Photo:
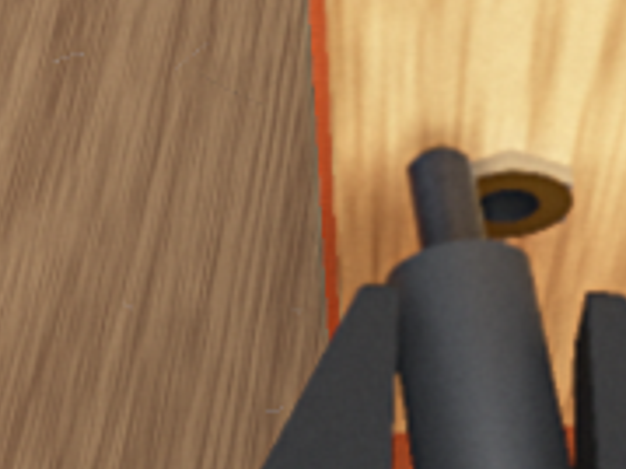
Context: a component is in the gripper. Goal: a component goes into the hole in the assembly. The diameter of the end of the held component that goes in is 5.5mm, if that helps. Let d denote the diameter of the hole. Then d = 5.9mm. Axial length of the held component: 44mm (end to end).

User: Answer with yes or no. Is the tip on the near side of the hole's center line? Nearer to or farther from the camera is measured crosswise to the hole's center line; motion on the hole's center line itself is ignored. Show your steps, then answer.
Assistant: Tip at (437, 158), hole at (507, 205)
Gap along the axis ≈ 1.3 mm
Pushed straight in, it lands at (436, 144)
Its miss has a component of 67.0 px to the near side
Scale that way ≈ 6.1 px/mm
Offset = 67.0 / 6.1 = 11.0 mm
So: Yes

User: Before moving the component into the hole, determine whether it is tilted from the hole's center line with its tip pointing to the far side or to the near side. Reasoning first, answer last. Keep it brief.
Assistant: Tip at (437, 158)
20 mm back along its center line: (476, 379)
If it were straight, that would be at (453, 378)
The difference has a component of 4.1 px to the far side
At about 5.44 px/mm, that's 4.1 / 5.44 = 0.8 mm
Its rear end leans asin(0.8 / 20) = 2° that way, so its tip points to the near side
So: Near side

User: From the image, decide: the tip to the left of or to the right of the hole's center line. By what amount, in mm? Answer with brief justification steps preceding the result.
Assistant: Tip at (437, 158), hole at (507, 205)
Gap along the axis ≈ 1.3 mm
Pushed straight in, it lands at (436, 144)
Its miss has a component of 65.6 px left
Scale that way ≈ 11.59 px/mm
Offset = 65.6 / 11.59 = 5.7 mm
So: 5.7 mm left

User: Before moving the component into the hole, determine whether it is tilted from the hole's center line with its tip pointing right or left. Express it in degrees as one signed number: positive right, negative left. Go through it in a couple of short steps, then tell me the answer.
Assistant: Tip at (437, 158)
20 mm back along its center line: (476, 379)
If it were straight, that would be at (453, 378)
The difference has a component of 22.8 px right
At about 13.04 px/mm, that's 22.8 / 13.04 = 1.7 mm
Its rear end leans asin(1.7 / 20) = 5° that way, so its tip points left
So: -5

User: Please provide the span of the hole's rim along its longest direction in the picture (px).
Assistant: 66

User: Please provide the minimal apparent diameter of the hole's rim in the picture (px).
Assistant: 34

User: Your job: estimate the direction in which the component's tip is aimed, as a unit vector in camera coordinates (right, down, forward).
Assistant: [-0.14, -0.87, 0.48]

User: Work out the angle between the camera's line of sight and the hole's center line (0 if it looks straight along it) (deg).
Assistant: 59

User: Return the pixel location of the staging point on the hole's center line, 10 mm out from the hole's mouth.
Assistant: (517, 305)

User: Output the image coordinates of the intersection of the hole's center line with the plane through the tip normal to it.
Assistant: (508, 218)

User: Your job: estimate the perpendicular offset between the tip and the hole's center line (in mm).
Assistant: 12.4
